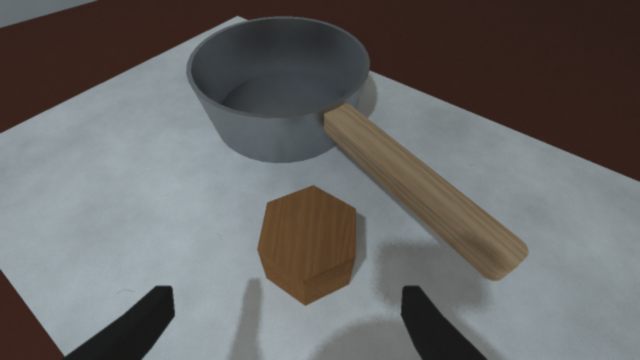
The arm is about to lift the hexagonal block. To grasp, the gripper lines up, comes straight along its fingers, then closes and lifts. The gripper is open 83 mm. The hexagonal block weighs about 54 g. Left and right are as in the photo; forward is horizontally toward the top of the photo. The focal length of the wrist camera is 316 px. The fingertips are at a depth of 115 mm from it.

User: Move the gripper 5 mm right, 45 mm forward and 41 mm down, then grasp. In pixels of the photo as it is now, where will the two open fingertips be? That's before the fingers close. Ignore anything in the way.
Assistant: [232, 242] and [382, 242]

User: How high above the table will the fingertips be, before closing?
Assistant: 32 mm

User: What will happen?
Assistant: It's held firmly, and lifts cleanly.
